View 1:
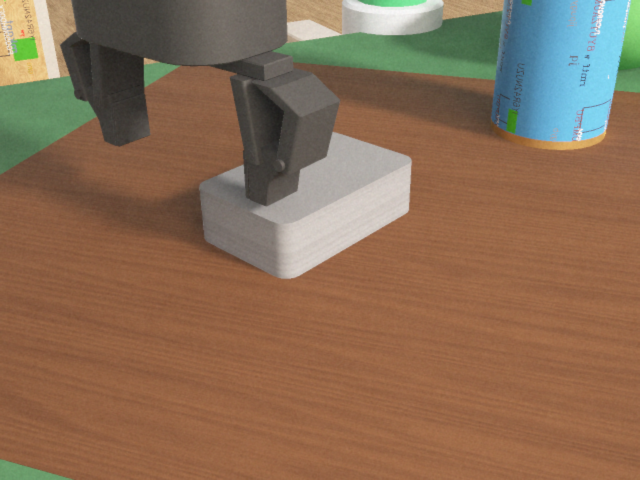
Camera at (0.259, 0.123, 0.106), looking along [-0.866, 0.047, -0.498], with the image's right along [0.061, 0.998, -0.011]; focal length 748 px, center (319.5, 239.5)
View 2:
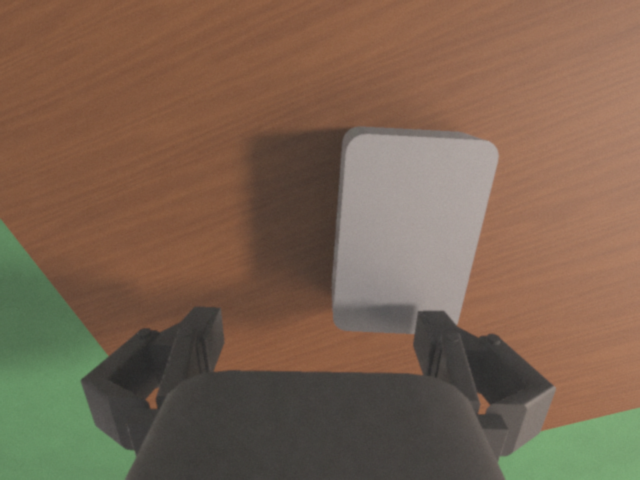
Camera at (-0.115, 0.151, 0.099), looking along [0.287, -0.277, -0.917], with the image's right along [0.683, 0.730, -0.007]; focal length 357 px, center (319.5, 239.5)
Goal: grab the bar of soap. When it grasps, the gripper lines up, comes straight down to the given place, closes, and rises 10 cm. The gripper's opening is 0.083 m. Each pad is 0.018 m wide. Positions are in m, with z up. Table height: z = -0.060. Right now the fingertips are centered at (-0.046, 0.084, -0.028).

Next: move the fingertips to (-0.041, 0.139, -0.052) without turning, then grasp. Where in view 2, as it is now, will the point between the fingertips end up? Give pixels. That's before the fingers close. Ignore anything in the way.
(414, 233)

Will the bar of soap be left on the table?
No

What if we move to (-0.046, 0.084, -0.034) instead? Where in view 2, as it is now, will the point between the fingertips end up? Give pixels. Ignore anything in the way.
(319, 318)

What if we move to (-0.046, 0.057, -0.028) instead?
(275, 359)

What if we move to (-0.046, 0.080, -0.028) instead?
(312, 331)
